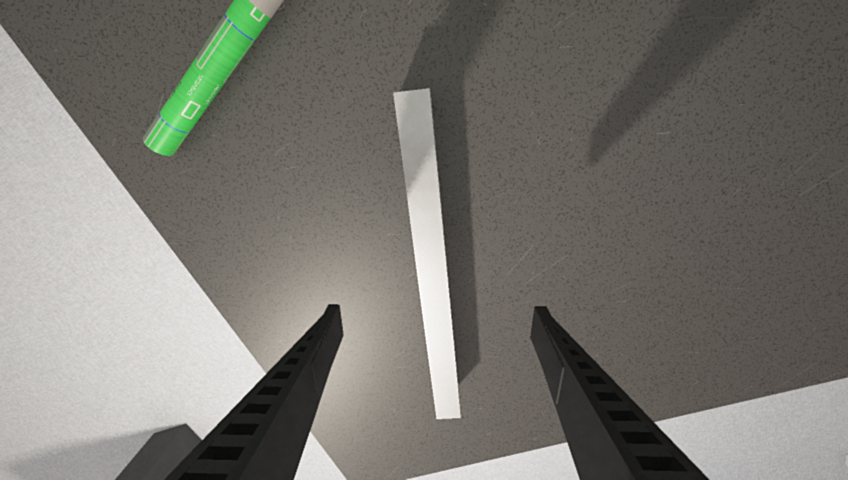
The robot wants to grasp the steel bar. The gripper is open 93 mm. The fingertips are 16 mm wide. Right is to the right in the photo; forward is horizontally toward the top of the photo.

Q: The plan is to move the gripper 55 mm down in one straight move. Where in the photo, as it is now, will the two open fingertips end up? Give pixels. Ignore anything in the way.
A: (364, 268) and (509, 268)

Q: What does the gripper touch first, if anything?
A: Nothing

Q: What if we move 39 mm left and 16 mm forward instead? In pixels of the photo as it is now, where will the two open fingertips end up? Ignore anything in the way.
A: (258, 291) and (452, 292)

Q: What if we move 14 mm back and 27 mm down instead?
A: (356, 311) and (516, 312)

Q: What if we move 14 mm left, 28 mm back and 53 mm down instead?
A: (345, 306) and (483, 307)

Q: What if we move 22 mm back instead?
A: (346, 355) and (526, 357)

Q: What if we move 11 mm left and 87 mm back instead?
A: (337, 439) and (493, 443)

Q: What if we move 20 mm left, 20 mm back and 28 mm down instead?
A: (323, 318) and (480, 319)

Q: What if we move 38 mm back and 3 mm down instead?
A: (350, 374) and (521, 377)

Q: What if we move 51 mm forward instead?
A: (331, 223) and (546, 222)
